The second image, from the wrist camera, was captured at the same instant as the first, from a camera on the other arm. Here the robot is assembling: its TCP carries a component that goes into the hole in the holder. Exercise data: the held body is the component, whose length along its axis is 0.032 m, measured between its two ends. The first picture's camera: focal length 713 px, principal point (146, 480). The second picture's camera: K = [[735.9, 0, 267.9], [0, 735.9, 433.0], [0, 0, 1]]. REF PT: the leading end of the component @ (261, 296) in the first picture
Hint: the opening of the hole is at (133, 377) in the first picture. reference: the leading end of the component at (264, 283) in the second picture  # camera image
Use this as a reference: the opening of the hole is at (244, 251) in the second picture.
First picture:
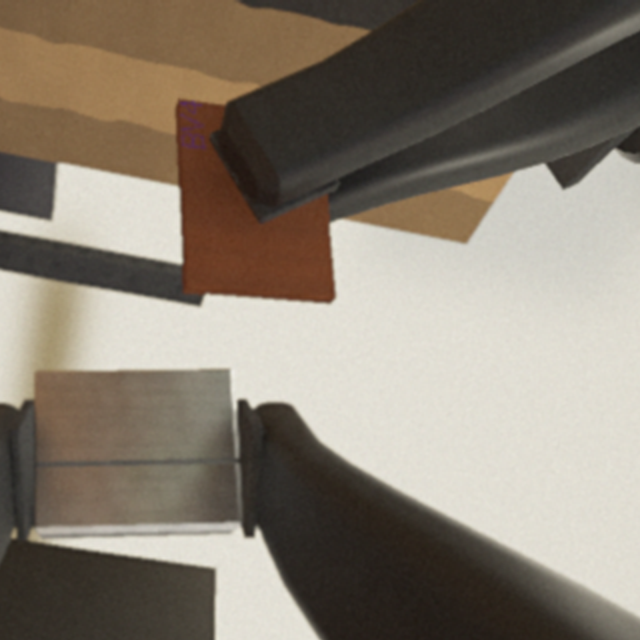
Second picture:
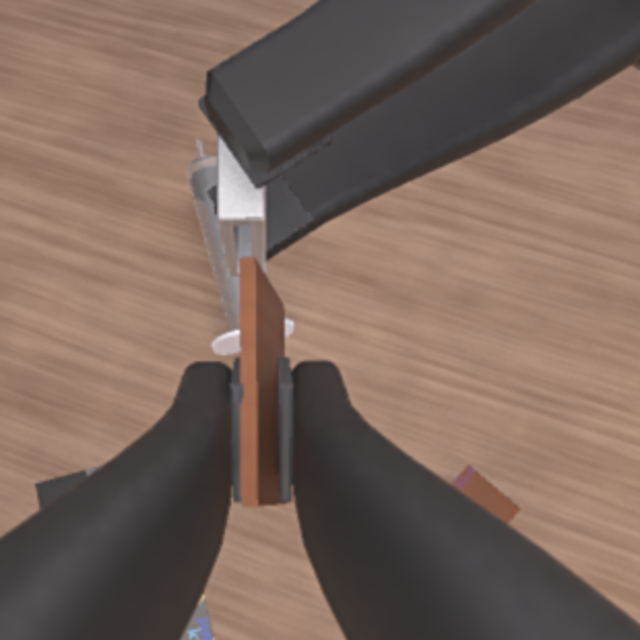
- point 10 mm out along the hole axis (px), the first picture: (132, 315)
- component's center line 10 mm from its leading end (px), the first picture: (257, 236)
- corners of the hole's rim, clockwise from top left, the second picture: (233, 225), (250, 225), (253, 273), (238, 273)
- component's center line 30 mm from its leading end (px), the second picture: (266, 491)
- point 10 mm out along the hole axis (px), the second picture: (244, 308)
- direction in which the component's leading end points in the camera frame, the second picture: [-0.01, -1.00, 0.09]
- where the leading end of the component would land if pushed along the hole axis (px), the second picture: (263, 207)
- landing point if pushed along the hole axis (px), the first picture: (266, 367)
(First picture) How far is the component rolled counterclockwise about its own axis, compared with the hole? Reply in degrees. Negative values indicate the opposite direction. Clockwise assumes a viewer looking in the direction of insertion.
+10
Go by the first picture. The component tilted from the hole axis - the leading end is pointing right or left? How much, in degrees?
0 degrees
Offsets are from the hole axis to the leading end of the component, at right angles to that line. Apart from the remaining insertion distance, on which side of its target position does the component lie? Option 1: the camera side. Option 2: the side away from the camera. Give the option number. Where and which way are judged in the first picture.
1
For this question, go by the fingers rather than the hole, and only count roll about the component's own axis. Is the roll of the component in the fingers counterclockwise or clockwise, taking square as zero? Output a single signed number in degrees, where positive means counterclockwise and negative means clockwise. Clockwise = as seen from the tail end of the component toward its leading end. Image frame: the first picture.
+10
